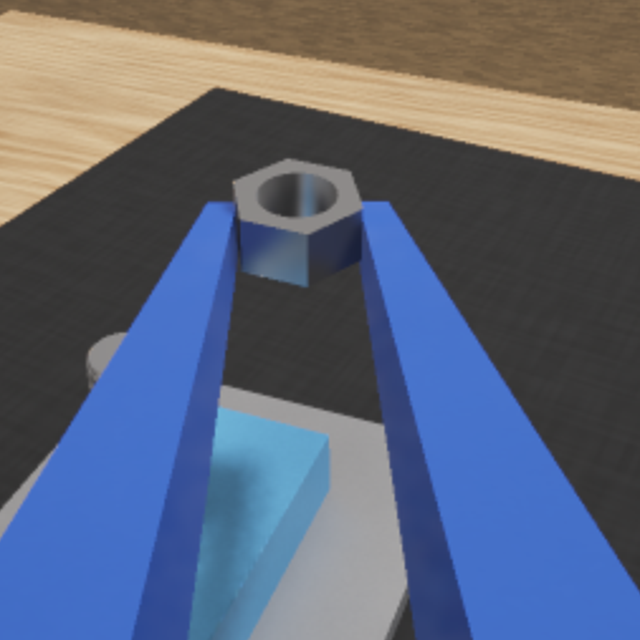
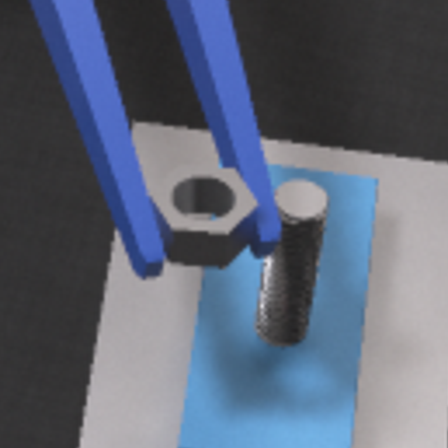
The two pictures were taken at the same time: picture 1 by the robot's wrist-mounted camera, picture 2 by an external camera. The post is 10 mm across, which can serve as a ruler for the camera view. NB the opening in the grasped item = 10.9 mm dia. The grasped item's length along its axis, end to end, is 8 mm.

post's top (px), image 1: [124, 353]
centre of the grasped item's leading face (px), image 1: [297, 247]
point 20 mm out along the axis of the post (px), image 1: [109, 219]
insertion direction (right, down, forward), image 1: [0.02, 0.92, 0.40]
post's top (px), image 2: [301, 198]
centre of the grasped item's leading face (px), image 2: [201, 235]
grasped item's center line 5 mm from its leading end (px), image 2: [202, 213]
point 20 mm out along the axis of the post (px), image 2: [313, 117]
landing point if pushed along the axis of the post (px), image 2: [196, 267]
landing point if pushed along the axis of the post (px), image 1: [299, 296]
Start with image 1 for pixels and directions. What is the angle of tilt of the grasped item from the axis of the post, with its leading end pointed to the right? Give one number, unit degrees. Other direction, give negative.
-1
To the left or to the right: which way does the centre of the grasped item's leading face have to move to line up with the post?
left
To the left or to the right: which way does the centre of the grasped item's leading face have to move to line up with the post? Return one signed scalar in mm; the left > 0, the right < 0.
23.6
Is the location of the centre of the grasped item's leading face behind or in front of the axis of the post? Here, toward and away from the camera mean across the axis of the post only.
behind
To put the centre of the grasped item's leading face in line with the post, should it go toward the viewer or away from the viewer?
toward
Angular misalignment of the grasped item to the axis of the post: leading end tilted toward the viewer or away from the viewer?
away
